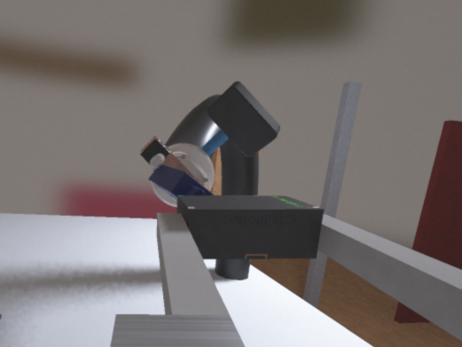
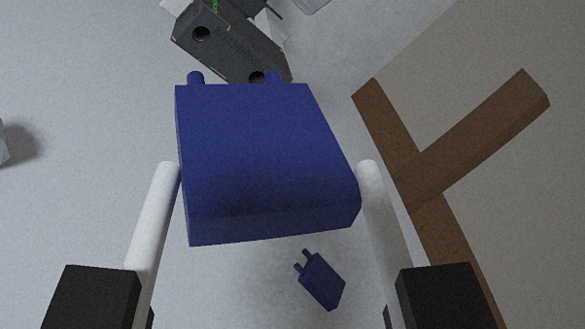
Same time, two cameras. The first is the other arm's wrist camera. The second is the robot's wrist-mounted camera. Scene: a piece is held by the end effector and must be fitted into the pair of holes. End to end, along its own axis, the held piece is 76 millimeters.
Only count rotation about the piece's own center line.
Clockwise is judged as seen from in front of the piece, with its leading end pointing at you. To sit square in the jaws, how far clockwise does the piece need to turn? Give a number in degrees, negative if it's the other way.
10
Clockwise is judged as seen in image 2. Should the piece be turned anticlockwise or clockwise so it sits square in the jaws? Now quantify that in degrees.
10° anticlockwise
